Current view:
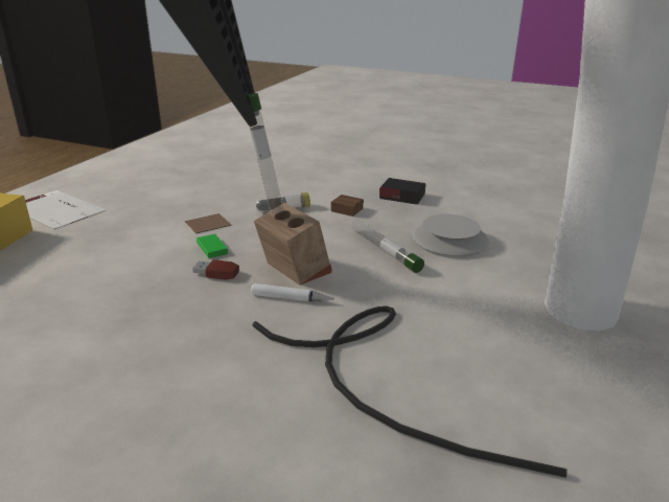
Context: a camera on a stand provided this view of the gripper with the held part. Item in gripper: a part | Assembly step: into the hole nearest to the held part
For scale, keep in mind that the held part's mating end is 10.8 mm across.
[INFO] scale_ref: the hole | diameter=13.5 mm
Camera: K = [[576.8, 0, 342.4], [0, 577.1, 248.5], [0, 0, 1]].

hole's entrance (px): (282, 215)
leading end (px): (277, 211)
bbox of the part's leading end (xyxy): [271, 208, 283, 214]
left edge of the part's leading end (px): (271, 213)
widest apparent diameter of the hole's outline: 17 px
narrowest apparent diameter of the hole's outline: 9 px
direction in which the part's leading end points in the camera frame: [0.17, 0.87, 0.46]
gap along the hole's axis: 5 mm
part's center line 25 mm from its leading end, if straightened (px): (269, 184)
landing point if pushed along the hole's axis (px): (279, 217)
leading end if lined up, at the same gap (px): (281, 209)
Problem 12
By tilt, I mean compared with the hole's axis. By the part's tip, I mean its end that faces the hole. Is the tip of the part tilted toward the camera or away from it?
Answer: toward
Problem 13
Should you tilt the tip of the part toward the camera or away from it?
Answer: away
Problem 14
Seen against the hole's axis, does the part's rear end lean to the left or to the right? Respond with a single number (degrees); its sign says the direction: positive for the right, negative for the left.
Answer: 3
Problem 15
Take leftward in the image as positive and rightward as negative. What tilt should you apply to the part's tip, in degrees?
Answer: -3°
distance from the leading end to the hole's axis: 3 mm
